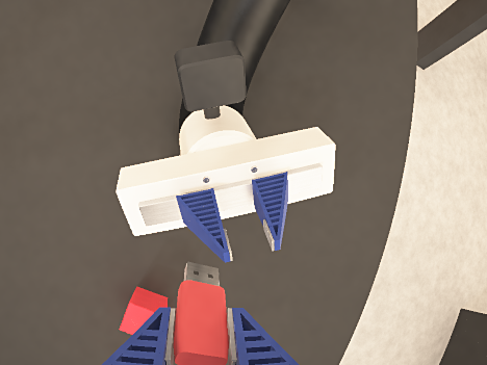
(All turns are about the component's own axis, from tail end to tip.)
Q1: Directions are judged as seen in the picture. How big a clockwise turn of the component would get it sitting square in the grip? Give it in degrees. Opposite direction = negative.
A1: -16
